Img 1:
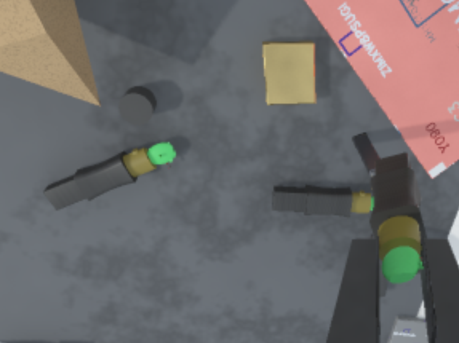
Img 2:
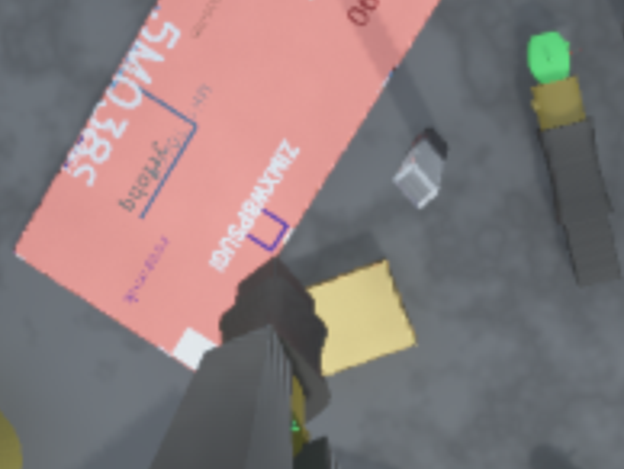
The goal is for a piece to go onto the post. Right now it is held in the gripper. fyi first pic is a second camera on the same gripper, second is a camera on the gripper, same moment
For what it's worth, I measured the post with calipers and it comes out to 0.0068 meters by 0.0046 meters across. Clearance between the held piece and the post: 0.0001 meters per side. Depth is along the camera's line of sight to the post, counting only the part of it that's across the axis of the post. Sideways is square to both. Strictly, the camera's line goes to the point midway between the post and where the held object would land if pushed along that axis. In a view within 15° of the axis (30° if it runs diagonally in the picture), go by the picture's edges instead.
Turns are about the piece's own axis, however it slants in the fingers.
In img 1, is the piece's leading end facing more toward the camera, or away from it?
away
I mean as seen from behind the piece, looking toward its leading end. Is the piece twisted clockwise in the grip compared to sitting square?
no
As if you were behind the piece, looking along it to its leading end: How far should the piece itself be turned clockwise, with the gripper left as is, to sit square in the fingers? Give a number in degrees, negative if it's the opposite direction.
16
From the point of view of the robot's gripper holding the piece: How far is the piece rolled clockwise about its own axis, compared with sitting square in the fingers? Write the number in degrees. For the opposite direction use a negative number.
-16
